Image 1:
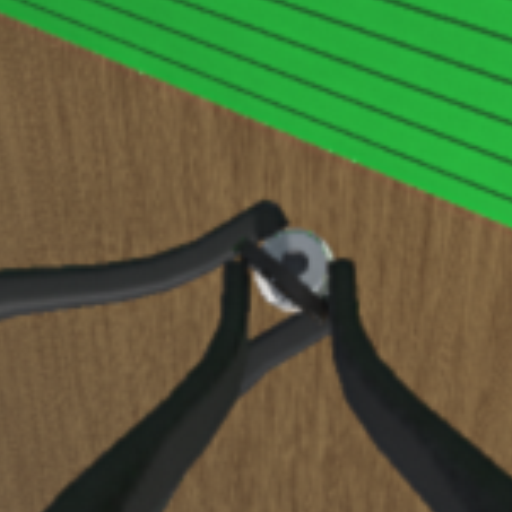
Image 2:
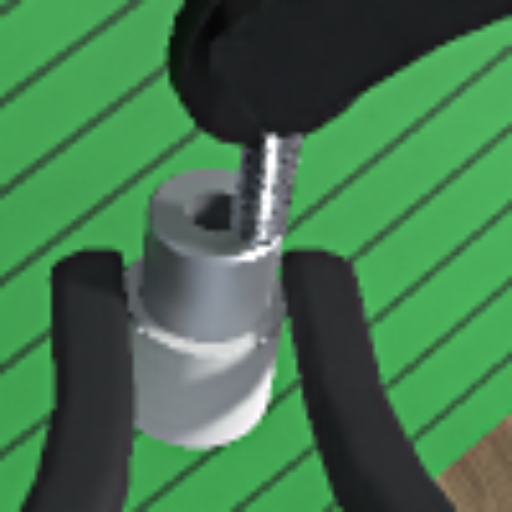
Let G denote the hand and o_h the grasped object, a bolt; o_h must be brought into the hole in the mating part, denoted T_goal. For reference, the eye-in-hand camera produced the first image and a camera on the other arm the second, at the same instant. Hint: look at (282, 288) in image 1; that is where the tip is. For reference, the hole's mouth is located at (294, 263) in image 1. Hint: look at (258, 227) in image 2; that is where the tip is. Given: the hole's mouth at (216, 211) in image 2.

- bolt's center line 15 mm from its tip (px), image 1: (282, 282)
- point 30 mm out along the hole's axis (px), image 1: (295, 246)
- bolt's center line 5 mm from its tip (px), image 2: (265, 184)
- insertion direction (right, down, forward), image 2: [0.00, 0.74, 0.67]
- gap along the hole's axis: 2 mm
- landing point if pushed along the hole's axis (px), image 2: (255, 244)
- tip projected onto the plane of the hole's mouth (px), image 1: (282, 288)
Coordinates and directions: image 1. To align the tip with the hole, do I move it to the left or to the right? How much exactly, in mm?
2 mm right
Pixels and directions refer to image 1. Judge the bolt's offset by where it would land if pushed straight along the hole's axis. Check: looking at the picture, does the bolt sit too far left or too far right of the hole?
Too far left
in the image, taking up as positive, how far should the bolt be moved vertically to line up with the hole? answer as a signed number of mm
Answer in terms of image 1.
+5 mm
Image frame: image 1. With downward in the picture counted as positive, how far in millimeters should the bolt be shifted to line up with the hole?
-5 mm
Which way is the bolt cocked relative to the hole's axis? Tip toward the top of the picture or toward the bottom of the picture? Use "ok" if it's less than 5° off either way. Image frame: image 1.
ok
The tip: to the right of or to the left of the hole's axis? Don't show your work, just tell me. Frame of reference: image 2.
right
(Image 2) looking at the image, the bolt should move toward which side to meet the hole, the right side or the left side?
the left side
